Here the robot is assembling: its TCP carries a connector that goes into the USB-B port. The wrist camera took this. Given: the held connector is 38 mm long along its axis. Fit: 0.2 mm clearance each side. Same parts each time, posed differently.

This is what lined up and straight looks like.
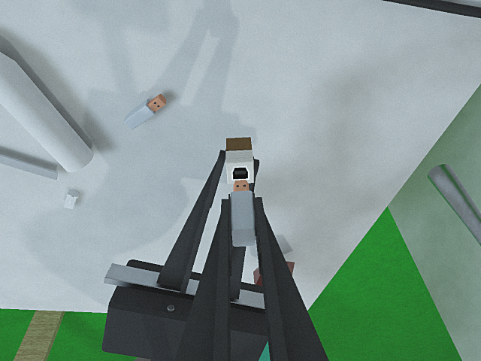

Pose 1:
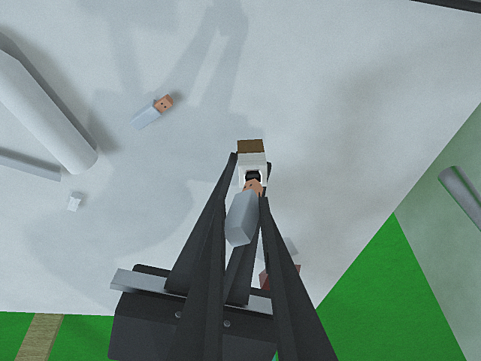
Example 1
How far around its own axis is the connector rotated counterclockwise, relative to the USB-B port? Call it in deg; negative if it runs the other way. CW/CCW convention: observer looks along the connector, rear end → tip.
28
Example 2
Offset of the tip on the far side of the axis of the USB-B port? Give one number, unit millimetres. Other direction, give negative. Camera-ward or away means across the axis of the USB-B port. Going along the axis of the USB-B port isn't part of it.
1.5
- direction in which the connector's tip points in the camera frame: [0.22, -0.56, 0.80]

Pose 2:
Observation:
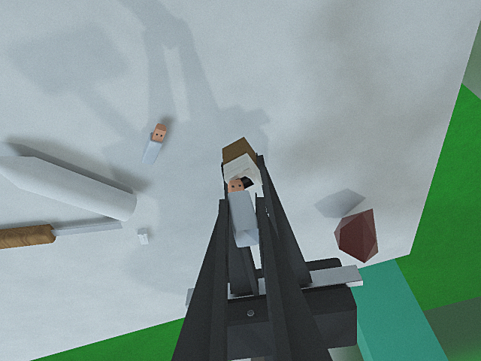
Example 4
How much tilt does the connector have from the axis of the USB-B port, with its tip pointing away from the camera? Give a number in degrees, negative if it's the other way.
4
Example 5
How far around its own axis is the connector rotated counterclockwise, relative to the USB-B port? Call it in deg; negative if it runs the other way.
-28
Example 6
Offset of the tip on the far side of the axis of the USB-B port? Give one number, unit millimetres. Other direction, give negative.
0.1
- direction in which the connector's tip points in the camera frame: [-0.16, -0.57, 0.80]

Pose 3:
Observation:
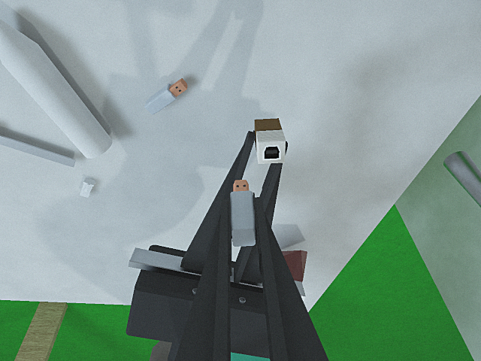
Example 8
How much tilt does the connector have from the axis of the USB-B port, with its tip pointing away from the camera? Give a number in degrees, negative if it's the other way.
1
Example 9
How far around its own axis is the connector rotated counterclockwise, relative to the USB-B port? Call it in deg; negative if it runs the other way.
0
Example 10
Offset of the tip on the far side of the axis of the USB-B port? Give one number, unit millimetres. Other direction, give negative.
6.8
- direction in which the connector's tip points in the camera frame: [-0.04, -0.57, 0.82]

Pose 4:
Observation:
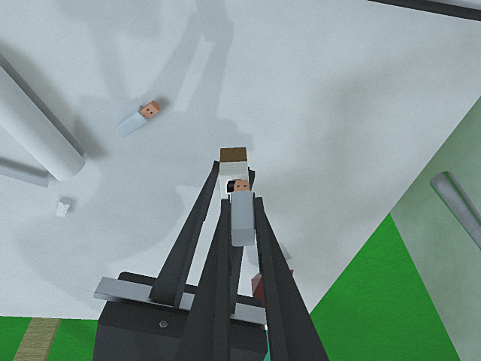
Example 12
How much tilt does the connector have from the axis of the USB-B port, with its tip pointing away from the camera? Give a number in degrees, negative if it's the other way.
0
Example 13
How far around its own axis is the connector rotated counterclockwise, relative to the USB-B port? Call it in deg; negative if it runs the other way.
0
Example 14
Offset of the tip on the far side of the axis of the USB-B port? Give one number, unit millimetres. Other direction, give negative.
-0.6
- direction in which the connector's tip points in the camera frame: [-0.02, -0.56, 0.83]
